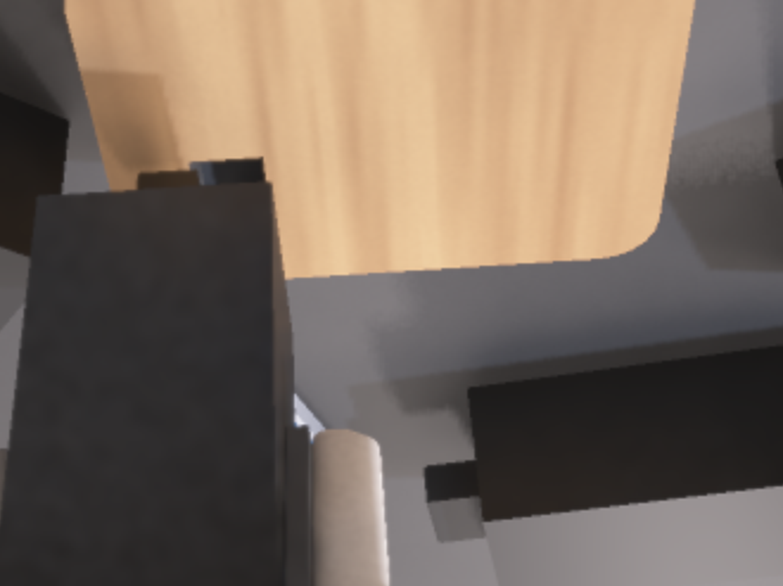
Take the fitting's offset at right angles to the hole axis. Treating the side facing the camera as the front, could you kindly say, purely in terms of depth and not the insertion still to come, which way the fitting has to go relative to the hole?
Toward the back
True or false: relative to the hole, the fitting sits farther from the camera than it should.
False
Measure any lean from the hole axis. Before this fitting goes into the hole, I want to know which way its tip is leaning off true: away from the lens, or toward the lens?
Toward the lens
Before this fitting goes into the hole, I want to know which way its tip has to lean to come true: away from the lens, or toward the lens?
Away from the lens
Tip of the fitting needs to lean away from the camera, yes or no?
Yes
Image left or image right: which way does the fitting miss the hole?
Image left
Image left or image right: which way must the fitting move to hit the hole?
Image right
